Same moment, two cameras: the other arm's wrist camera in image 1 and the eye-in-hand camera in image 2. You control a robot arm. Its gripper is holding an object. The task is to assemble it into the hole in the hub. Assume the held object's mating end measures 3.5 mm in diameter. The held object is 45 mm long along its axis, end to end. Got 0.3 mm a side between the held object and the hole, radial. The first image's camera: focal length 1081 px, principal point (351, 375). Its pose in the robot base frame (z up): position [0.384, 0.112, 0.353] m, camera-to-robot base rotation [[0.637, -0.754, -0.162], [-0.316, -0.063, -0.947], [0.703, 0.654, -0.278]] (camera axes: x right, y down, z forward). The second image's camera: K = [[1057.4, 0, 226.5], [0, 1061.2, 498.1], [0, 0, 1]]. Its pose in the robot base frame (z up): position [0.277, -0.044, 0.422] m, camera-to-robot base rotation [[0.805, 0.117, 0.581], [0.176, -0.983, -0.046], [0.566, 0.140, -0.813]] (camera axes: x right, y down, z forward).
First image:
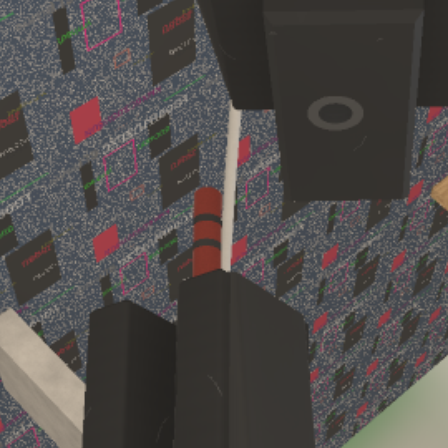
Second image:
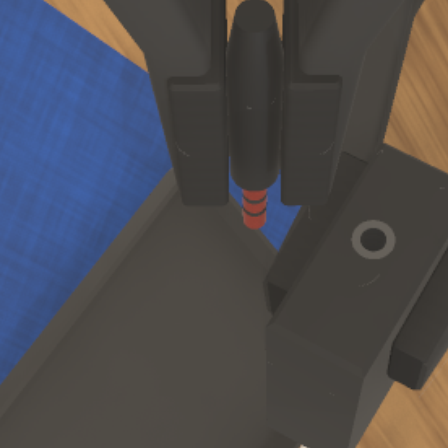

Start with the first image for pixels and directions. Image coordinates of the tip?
(208, 191)
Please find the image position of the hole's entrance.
(335, 113)
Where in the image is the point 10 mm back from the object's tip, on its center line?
(207, 262)
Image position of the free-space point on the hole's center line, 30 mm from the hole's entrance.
(338, 341)
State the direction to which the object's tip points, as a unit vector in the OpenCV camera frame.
[-0.04, -0.93, 0.38]
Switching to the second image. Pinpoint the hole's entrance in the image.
(373, 239)
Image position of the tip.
(254, 220)
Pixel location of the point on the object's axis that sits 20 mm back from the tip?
(254, 144)
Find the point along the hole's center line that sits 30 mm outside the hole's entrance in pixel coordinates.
(395, 122)
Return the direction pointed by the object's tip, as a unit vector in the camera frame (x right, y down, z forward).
[0.03, 0.25, 0.97]
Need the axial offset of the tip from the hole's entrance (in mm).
5.1 mm
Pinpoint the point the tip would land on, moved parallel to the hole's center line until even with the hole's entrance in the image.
(255, 237)
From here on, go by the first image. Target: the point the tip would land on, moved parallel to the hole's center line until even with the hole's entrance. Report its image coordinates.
(209, 157)
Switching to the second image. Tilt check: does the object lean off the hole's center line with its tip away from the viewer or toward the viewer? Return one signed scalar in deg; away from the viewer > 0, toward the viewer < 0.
0.8
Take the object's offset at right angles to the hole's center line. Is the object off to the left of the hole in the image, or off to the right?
It's off to the left.
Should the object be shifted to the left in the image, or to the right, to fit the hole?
It should be shifted to the right.
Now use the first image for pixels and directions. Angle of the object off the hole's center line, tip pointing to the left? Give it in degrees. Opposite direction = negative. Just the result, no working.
1.2
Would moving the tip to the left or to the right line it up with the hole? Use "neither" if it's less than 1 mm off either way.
right
